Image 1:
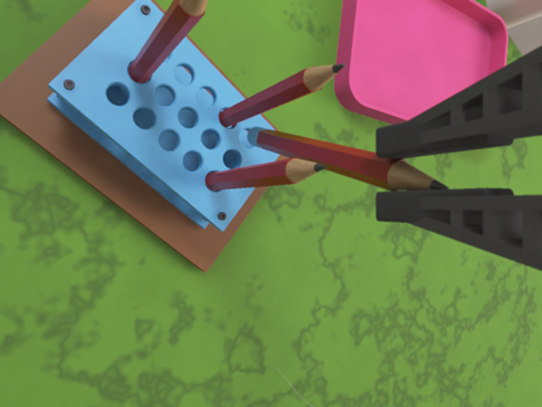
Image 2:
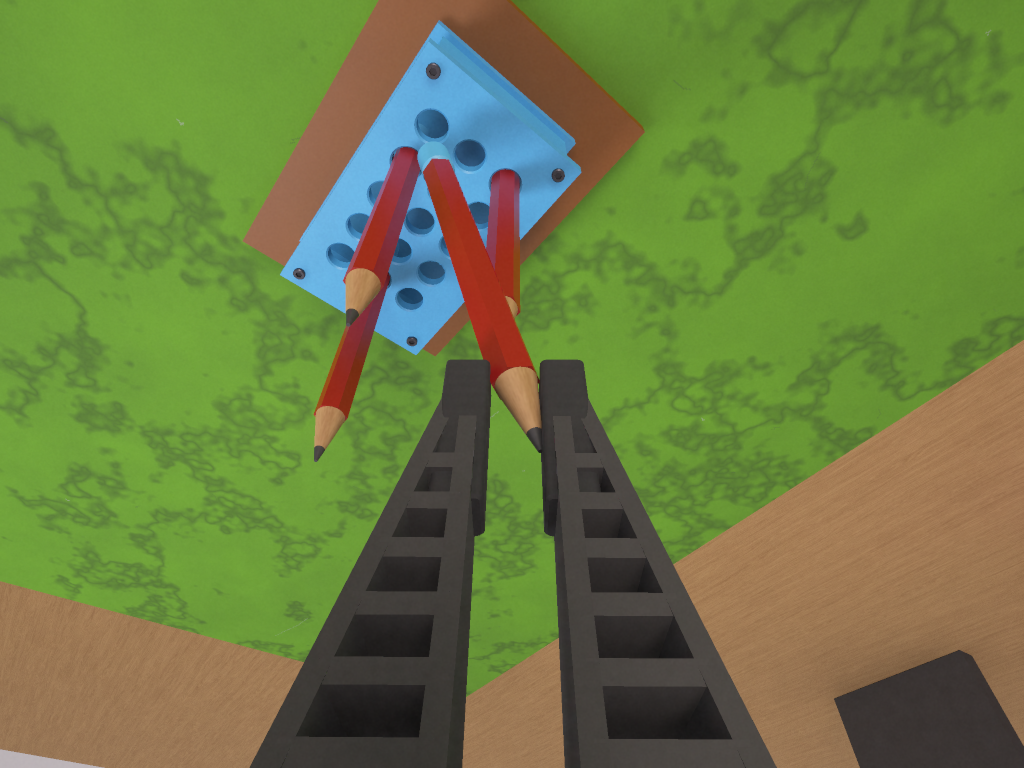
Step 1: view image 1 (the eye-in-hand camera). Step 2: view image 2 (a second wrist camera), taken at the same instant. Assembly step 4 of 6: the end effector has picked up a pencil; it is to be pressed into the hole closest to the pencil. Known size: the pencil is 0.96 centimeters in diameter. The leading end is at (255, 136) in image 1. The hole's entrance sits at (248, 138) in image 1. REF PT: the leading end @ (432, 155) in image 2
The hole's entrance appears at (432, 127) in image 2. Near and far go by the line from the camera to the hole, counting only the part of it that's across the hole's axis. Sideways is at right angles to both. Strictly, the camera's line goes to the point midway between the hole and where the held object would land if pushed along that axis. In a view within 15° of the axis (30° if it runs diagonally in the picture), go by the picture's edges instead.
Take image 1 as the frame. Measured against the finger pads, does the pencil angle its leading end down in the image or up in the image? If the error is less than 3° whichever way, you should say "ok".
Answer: up

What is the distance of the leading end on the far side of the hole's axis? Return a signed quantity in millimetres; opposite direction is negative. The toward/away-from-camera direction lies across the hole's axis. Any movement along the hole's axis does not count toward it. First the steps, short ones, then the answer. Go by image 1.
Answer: Image 1: leading end at (255, 136), hole at (248, 138)
Image 2: leading end at (432, 155), hole at (432, 127)
Let g be the gap along the axis, d the offset away from image 1's camera, and s the offset downward in image 1
s ≈ 0.1 mm
In image 1 it looks 3.4 mm out along the axis: 0.47 g + 0.89 d = 3.4
In image 2 it looks 7.5 mm out along the axis: 0.33 g - 0.7 d - 0.64 s = 7.5
Solving: g = 14.6 mm, d = -3.9 mm
So: -3.9

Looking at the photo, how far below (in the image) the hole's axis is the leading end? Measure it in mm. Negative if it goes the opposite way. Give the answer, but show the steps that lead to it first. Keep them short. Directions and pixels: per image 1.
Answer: Leading end at (255, 136), hole at (248, 138)
Gap along the axis ≈ 14.7 mm
Pushed straight in, it lands at (242, 140)
Its miss has a component of 0.2 px down in the image
Scale that way ≈ 1.94 px/mm
Offset = 0.2 / 1.94 = 0.1 mm
So: 0.1

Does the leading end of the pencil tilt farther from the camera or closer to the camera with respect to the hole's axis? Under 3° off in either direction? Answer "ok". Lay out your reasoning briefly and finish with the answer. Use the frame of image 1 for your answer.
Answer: Leading end at (255, 136)
50 mm back along its center line: (306, 150)
If it were straight, that would be at (315, 117)
The difference has a component of 15.0 px closer to the camera
At about 2.13 px/mm, that's 15.0 / 2.13 = 7.0 mm
Its rear end leans asin(7.0 / 50) = 8° that way, so its leading end points farther from the camera
So: farther

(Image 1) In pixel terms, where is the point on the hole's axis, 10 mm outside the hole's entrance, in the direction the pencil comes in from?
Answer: (257, 135)

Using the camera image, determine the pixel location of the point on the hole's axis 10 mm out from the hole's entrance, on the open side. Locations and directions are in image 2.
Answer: (428, 138)

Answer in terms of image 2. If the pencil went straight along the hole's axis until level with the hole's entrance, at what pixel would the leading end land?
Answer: (437, 138)

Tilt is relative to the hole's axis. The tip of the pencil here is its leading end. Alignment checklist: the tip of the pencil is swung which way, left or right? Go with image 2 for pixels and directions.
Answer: left
